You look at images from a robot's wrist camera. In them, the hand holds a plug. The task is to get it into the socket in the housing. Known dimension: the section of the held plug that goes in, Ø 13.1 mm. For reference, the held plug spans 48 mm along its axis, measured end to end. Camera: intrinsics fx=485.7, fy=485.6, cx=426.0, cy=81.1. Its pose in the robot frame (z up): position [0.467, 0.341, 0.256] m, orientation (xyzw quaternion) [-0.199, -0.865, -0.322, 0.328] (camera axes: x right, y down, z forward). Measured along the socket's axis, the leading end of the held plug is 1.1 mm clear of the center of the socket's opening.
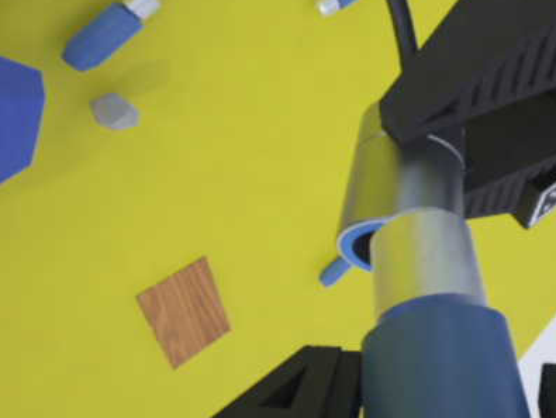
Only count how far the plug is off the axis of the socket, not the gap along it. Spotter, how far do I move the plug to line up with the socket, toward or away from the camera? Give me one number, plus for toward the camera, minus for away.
-10.0 mm
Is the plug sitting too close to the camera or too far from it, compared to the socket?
Too close
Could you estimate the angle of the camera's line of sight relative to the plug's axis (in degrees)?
59°
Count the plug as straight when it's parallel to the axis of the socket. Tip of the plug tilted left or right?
Left
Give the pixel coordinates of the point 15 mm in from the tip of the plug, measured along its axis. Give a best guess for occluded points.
(436, 347)
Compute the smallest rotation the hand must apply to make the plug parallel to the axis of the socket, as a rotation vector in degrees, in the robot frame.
[-1, 12, 1]
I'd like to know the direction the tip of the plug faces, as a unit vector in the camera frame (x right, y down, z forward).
[-0.14, -0.66, 0.74]
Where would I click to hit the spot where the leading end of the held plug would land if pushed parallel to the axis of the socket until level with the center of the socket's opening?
(419, 219)
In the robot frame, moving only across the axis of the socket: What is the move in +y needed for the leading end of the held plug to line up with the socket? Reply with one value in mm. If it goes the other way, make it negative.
+9.3
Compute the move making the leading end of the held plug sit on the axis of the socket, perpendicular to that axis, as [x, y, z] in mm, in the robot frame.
[3.1, 9.3, -3.5]
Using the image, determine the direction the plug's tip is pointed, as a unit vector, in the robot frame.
[-0.60, 0.01, -0.80]
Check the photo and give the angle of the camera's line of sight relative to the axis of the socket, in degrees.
64°
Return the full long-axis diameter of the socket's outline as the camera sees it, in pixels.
93 px
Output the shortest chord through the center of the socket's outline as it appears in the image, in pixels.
43 px
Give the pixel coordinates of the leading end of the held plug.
(419, 226)
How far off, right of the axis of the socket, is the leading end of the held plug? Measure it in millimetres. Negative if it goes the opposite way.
+2.6
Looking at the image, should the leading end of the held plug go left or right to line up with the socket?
left
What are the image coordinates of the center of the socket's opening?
(397, 252)
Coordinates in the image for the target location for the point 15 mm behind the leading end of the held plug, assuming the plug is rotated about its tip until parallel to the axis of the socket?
(408, 350)
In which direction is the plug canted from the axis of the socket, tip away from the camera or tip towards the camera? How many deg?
away, 3°
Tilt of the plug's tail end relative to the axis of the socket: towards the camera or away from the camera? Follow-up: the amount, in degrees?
towards, 3°
